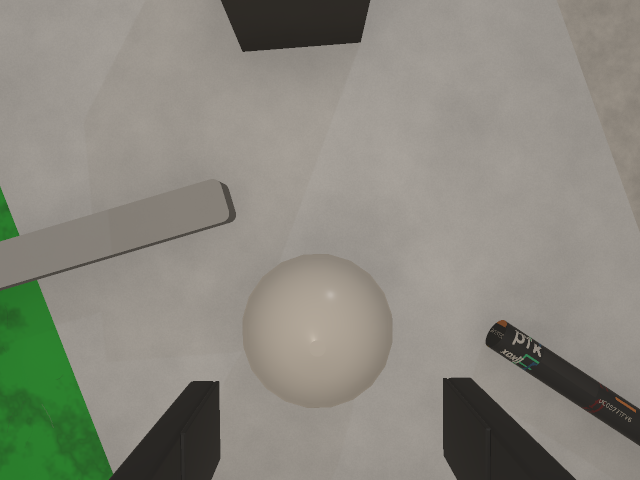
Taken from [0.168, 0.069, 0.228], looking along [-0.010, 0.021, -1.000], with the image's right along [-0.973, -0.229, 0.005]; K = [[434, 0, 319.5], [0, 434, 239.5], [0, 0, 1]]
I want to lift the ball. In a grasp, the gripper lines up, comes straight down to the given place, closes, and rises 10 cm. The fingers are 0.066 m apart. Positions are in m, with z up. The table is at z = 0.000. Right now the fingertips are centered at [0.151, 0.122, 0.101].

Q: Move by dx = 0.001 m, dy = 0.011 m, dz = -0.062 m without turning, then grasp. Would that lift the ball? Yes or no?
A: Yes

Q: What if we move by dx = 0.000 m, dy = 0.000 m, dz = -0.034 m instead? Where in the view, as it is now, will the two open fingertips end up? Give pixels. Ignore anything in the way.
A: [240, 380] and [416, 377]

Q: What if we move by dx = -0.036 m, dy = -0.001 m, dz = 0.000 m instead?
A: [338, 443] and [560, 440]

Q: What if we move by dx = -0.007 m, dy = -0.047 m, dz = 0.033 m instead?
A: [264, 283] and [566, 279]
